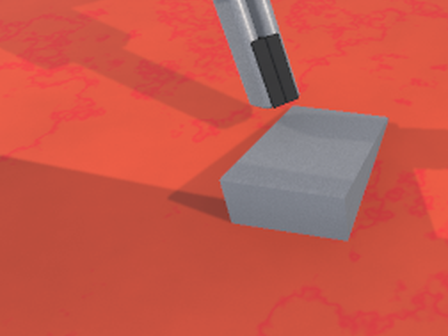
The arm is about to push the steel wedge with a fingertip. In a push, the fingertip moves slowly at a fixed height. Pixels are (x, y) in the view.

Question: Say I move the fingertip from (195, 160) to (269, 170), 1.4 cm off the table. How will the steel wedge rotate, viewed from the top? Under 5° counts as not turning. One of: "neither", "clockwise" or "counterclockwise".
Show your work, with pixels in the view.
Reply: In the view, it goes mostly right.
The center of mass is at (308, 169). Projected to the push's height, it's at (307, 158).
The push's line passes below the center of mass.
Pushing right, below the center of mass, turns it counterclockwise.
Answer: counterclockwise
